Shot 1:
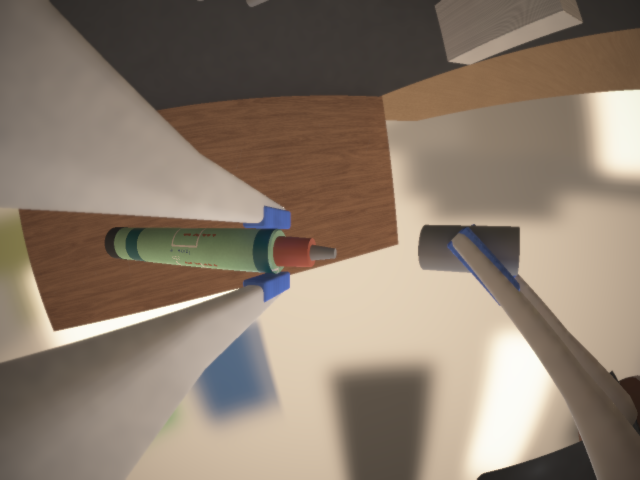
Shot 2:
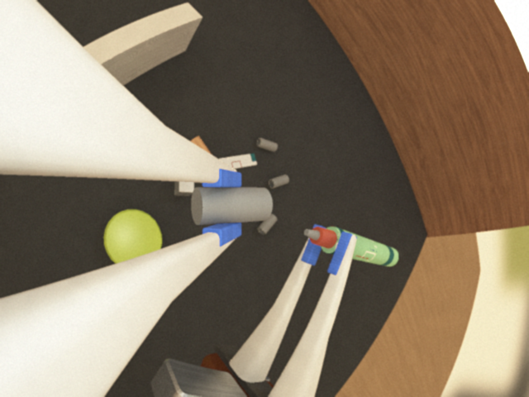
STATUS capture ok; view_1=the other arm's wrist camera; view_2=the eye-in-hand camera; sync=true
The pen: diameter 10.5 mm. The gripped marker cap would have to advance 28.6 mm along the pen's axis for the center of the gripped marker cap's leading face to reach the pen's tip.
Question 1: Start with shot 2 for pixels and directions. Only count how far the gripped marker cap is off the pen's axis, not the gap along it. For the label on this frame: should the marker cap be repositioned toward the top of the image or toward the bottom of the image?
Bottom
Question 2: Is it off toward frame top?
Yes
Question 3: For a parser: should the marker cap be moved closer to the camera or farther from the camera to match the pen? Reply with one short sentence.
It should be moved closer to the camera.
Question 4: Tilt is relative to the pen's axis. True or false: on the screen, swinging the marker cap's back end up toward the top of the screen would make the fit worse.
False
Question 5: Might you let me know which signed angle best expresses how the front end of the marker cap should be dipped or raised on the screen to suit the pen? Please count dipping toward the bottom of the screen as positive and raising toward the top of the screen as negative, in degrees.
+18°
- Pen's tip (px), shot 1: (335, 253)
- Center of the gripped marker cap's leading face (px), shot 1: (424, 247)
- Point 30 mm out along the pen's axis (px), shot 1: (429, 256)
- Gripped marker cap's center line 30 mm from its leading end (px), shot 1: (514, 250)
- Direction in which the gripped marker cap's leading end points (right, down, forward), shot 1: [-0.82, -0.03, 0.57]
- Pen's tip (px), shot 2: (306, 232)
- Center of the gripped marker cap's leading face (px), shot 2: (263, 204)
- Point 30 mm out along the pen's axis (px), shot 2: (259, 217)
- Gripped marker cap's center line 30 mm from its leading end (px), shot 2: (199, 206)
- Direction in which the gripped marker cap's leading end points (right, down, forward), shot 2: [0.83, -0.01, 0.55]
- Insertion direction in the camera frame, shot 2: [0.78, 0.30, 0.55]
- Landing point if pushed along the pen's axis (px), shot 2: (306, 219)
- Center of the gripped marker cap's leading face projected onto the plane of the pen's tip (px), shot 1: (339, 245)
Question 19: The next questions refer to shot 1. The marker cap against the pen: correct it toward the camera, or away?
toward the camera
